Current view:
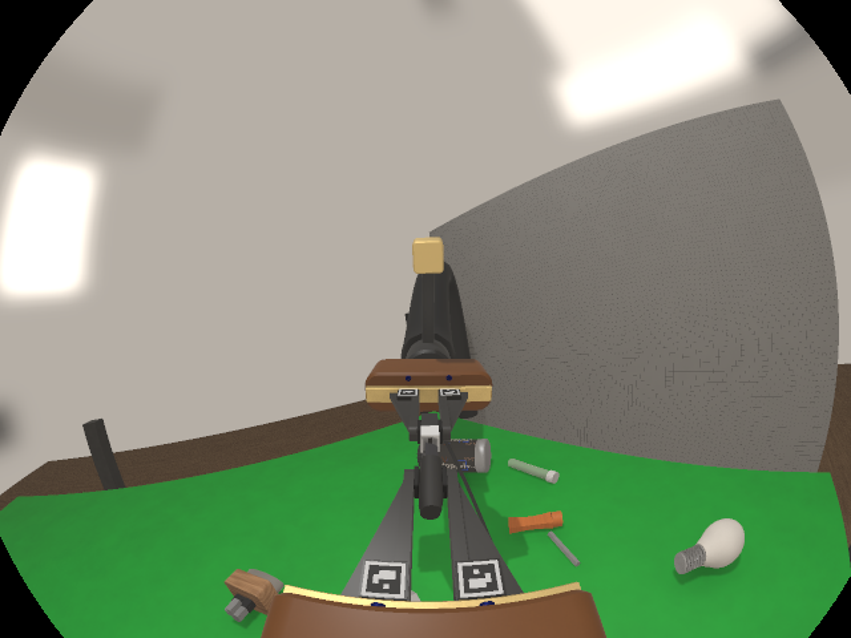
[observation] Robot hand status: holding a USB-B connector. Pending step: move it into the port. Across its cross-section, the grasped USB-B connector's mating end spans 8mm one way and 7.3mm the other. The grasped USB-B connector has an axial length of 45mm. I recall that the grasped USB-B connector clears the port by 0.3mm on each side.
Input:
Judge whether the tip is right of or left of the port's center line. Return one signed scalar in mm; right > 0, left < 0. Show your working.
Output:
Tip at [430, 448], port at [430, 444]
Gap along the axis ≈ 5.3 mm
Pushed straight in, it lands at [430, 443]
Its miss has a component of 0.0 px left
Scale that way ≈ 1.73 px/mm
Offset = 0.0 / 1.73 = 0.0 mm
So: 0.0
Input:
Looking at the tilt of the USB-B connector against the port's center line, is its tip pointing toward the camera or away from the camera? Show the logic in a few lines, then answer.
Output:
Tip at [430, 448]
30 mm back along its center line: [430, 488]
If it were straight, that would be at [431, 479]
The difference has a component of 9.5 px away from the camera
At about 1.59 px/mm, that's 9.5 / 1.59 = 6.0 mm
Its back end leans asin(6.0 / 30) = 12° that way, so its tip points toward the camera
So: toward
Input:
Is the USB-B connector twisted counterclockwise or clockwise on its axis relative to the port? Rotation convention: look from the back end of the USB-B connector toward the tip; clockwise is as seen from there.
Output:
clockwise
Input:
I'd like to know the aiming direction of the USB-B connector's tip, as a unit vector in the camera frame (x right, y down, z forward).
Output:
[-0.02, -0.35, 0.94]
